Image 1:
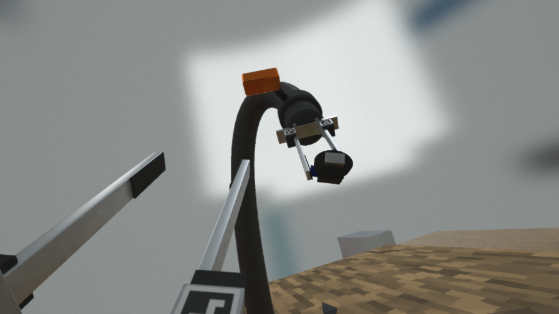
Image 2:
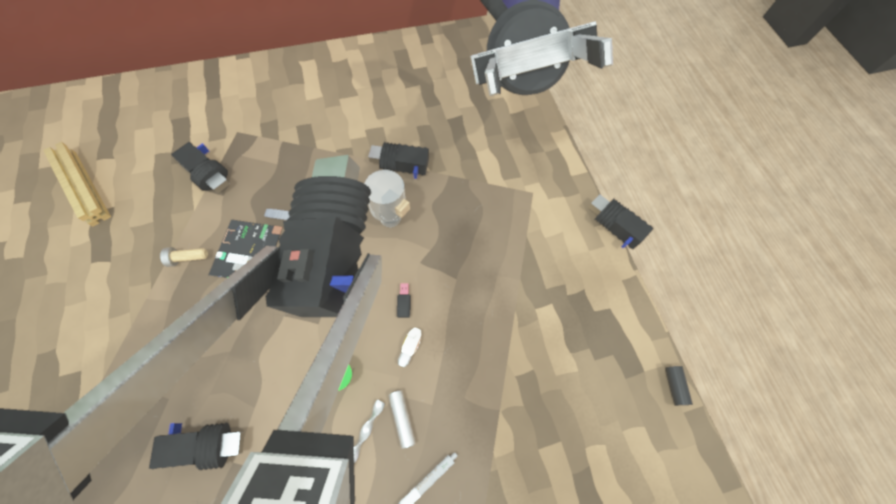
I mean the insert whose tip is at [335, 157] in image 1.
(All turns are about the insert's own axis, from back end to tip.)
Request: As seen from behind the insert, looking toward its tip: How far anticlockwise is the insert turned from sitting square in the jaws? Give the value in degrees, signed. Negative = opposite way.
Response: 21

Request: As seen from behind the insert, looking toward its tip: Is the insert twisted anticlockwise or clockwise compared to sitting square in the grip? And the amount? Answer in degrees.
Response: 21° anticlockwise

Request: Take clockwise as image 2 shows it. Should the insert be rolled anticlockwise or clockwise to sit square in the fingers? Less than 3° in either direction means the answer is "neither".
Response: clockwise
